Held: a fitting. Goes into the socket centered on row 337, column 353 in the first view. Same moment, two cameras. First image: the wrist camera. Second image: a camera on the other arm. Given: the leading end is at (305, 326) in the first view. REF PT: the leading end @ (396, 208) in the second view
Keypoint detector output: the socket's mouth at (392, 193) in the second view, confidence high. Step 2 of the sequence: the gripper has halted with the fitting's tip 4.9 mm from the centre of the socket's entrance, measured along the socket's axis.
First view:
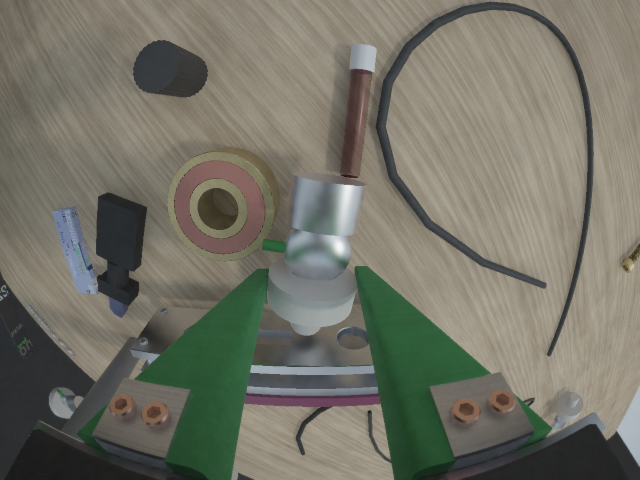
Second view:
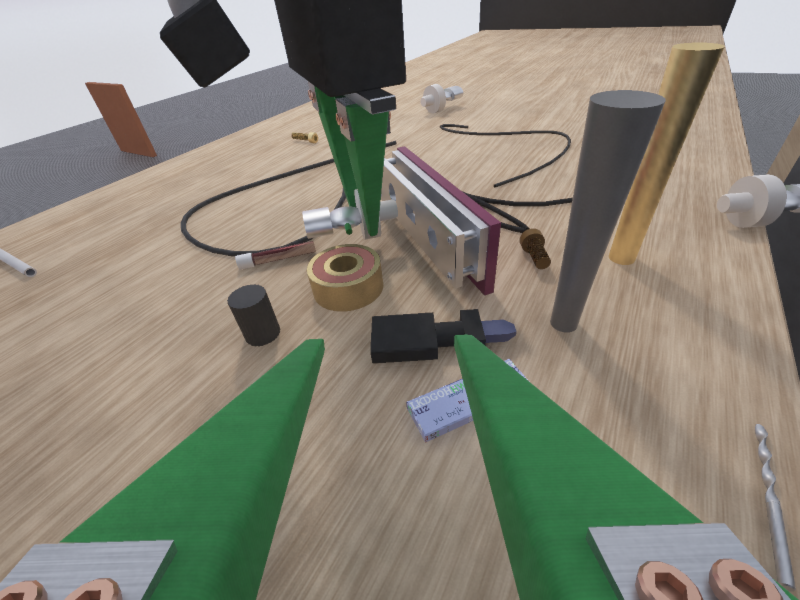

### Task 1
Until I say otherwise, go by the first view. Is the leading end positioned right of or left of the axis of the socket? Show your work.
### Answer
Leading end at (305, 326), socket at (353, 337)
Gap along the axis ≈ 4.9 mm
Pushed straight in, it lands at (305, 335)
Its miss has a component of 47.9 px left
Scale that way ≈ 2.31 px/mm
Offset = 47.9 / 2.31 = 20.7 mm
Final answer: left
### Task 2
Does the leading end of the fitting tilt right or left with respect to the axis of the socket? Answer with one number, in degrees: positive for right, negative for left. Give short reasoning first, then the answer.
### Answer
Leading end at (305, 326)
50 mm back along its center line: (323, 215)
If it were straight, that would be at (303, 213)
The difference has a component of 19.4 px right
At about 2.87 px/mm, that's 19.4 / 2.87 = 6.8 mm
Its back end leans asin(6.8 / 50) = 8° that way, so its leading end points left
Final answer: -8
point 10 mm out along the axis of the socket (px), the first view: (355, 319)
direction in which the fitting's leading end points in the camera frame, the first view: [-0.15, 0.91, 0.38]
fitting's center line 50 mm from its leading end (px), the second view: (324, 221)
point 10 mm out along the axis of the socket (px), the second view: (379, 196)
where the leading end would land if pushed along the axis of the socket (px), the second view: (402, 206)
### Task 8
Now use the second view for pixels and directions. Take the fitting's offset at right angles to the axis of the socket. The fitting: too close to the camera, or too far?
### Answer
Too close
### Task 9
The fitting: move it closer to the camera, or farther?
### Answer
Farther
